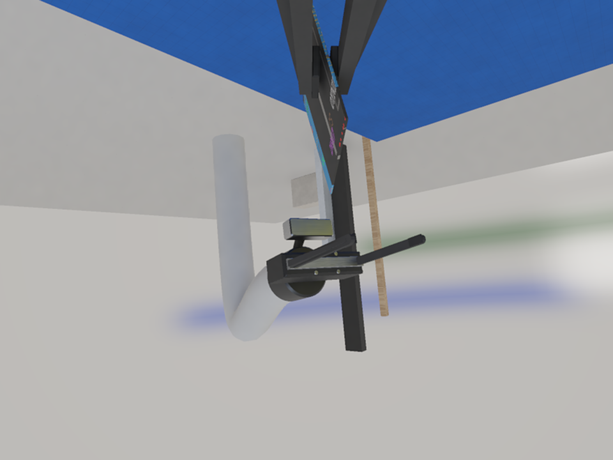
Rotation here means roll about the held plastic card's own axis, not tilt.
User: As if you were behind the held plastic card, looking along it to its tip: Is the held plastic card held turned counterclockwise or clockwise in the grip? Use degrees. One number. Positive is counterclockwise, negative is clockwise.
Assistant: 15

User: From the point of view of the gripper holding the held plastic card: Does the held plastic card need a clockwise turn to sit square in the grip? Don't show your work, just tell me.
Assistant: Yes

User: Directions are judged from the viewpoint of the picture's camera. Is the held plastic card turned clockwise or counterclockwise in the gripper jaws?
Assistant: Counterclockwise
